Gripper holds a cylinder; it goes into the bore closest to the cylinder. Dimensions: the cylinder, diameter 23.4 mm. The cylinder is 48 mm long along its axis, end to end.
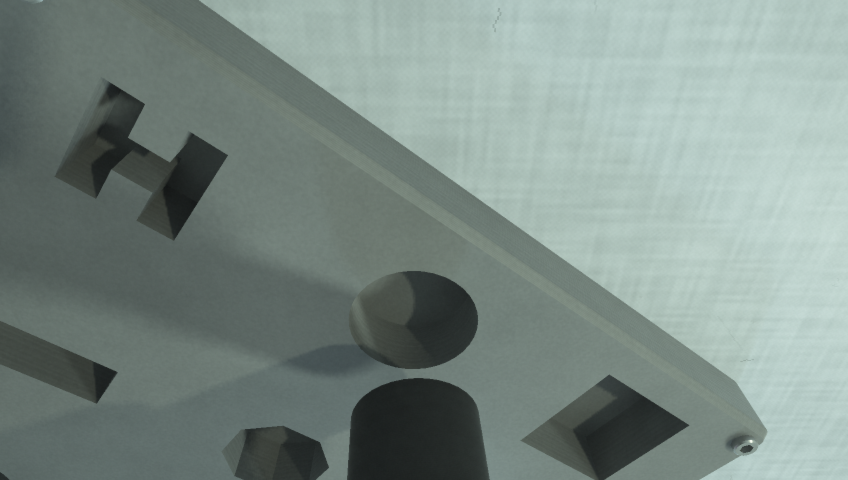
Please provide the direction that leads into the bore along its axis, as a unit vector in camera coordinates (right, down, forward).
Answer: [-0.01, -0.54, 0.84]
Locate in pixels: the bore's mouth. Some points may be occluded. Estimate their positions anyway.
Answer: [413, 323]
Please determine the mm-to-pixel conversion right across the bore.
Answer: 5.2
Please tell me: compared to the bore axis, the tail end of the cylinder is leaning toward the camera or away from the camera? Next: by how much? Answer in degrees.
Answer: Away, 2°
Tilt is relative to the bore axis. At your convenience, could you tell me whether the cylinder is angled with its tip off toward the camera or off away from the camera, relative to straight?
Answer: Toward
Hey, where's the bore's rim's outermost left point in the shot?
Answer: [348, 323]
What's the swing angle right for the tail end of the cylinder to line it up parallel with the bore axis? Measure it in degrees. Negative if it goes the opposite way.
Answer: -2
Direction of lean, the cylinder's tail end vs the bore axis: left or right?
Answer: Right
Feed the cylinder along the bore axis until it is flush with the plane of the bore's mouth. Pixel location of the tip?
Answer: [415, 364]
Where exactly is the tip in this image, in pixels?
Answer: [415, 420]
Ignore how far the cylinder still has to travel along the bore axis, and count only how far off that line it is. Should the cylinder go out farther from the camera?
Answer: No
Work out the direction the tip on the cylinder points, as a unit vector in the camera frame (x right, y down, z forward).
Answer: [-0.05, -0.58, 0.81]
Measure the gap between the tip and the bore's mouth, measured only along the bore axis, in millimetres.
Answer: 14.1 mm
